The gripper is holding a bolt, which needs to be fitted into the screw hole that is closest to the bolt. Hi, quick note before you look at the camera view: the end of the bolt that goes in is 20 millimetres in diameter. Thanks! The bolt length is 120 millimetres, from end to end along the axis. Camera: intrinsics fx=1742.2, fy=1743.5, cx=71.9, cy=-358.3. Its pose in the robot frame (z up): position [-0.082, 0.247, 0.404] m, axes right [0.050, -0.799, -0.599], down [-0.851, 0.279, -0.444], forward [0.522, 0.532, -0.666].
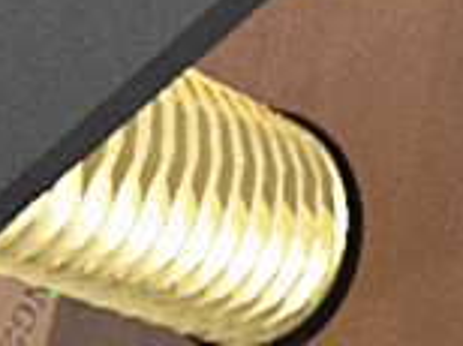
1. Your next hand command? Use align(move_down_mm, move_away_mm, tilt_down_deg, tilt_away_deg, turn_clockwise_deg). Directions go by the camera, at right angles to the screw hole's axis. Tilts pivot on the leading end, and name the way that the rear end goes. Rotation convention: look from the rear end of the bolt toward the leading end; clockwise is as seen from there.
align(0.1, -0.2, 0, 0, 0)
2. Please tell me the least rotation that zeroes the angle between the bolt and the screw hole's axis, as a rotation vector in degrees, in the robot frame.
[0, 0, 0]
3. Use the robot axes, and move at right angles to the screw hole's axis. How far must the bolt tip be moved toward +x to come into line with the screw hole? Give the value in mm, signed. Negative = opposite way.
-0.2
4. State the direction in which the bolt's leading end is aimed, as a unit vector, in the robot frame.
[0.00, 0.00, -1.00]
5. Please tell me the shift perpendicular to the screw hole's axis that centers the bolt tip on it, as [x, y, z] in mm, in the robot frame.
[-0.2, -0.1, 0.0]
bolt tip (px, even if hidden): [252, 229]
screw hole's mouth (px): [254, 231]
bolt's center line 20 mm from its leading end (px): [118, 172]
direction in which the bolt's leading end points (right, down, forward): [0.60, 0.45, 0.66]
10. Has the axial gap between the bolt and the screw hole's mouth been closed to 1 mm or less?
yes
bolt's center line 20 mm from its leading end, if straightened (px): [118, 173]
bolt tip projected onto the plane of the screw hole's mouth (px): [253, 229]
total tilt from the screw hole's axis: 0 deg
